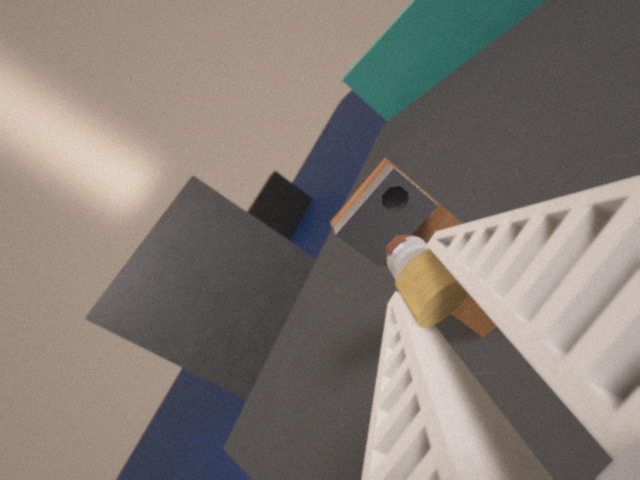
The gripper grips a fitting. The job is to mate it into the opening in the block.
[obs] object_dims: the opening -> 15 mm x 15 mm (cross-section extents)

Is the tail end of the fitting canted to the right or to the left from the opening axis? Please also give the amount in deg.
2 deg left
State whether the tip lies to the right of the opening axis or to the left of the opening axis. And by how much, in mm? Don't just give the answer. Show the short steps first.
Tip at (402, 250), opening at (395, 199)
Gap along the axis ≈ 69.1 mm
Pushed straight in, it lands at (370, 195)
Its miss has a component of 25.4 px to the left
Scale that way ≈ 1.76 px/mm
Offset = 25.4 / 1.76 = 14.4 mm
Final answer: 14.4 mm left
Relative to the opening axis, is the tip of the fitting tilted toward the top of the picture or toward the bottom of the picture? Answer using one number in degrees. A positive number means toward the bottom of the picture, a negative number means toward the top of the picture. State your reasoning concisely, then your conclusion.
Tip at (402, 250)
30 mm back along its center line: (425, 279)
If it were straight, that would be at (426, 291)
The difference has a component of 12.5 px toward the top of the picture
At about 2.77 px/mm, that's 12.5 / 2.77 = 4.5 mm
Its tail end leans asin(4.5 / 30) = 9° that way, so its tip points toward the bottom of the picture
Final answer: +9
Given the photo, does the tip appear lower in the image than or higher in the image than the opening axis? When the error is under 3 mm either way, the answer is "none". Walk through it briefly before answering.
Tip at (402, 250), opening at (395, 199)
Gap along the axis ≈ 69.1 mm
Pushed straight in, it lands at (370, 195)
Its miss has a component of 3.9 px toward the top of the picture
Scale that way ≈ 1.71 px/mm
Offset = 3.9 / 1.71 = 2.3 mm
Final answer: none
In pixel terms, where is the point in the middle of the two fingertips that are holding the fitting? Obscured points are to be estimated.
(421, 274)
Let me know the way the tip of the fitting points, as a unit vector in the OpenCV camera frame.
[-0.02, -0.27, 0.96]
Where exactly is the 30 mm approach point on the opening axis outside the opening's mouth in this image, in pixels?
(410, 218)
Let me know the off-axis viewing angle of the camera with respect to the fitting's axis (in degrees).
22
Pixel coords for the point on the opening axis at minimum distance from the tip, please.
(437, 254)
